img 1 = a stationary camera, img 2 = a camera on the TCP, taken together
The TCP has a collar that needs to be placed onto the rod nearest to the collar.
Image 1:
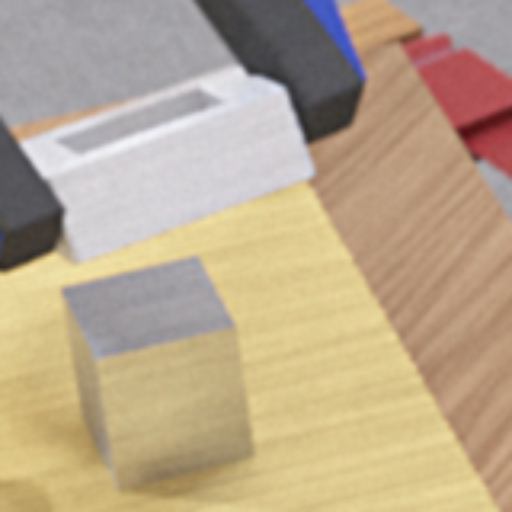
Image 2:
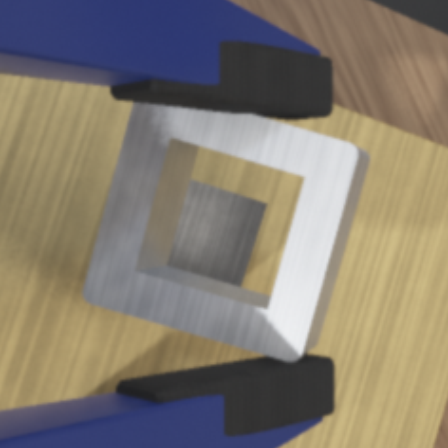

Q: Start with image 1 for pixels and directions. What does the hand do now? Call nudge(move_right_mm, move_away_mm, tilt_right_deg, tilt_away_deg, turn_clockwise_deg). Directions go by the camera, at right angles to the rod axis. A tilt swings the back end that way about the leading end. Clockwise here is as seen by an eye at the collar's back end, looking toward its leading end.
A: nudge(-4.7, 3.2, 11, -22, 2)
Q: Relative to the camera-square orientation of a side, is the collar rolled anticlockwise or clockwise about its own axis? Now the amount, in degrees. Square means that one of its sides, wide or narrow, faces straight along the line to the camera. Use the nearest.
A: anticlockwise, 8°
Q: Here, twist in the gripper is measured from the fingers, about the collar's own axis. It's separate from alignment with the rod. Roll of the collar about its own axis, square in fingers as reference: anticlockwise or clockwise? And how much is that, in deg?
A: clockwise, 16°
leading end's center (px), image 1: (171, 206)
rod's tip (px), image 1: (147, 306)
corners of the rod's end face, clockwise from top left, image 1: (59, 287), (198, 254), (236, 326), (95, 360)
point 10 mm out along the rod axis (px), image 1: (136, 237)
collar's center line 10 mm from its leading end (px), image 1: (142, 128)
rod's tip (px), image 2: (199, 237)
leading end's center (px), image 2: (244, 222)
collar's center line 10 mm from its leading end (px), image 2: (221, 223)
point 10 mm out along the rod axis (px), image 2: (204, 239)
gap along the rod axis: 1.58 cm
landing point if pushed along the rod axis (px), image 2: (231, 221)
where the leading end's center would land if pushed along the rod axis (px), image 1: (188, 315)
